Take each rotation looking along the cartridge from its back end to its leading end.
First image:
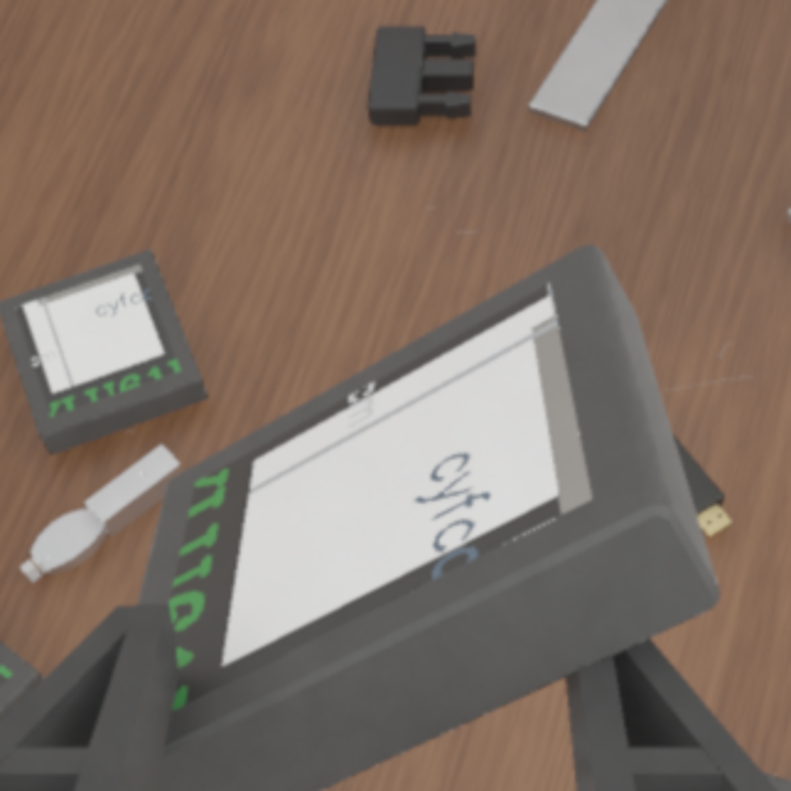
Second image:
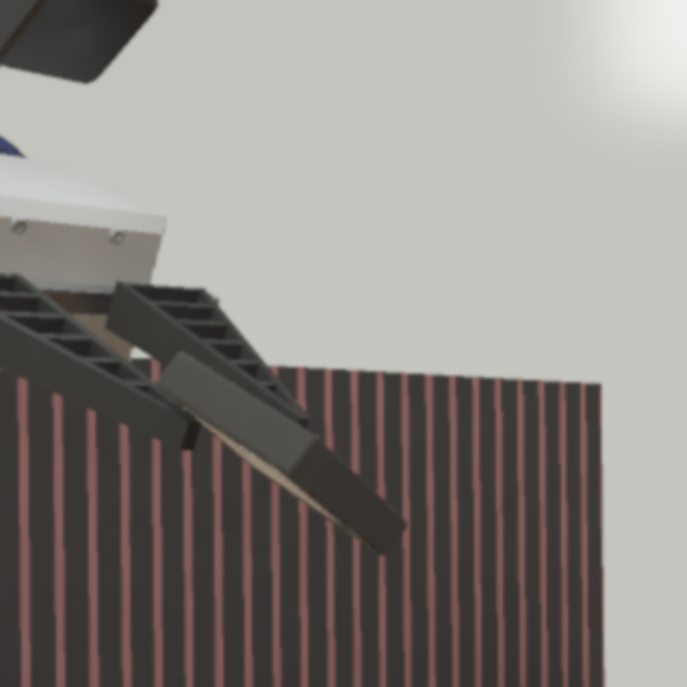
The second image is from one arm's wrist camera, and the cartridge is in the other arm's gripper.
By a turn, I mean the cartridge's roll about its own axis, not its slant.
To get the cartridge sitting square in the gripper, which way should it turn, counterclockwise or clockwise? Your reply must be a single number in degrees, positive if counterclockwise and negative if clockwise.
-31
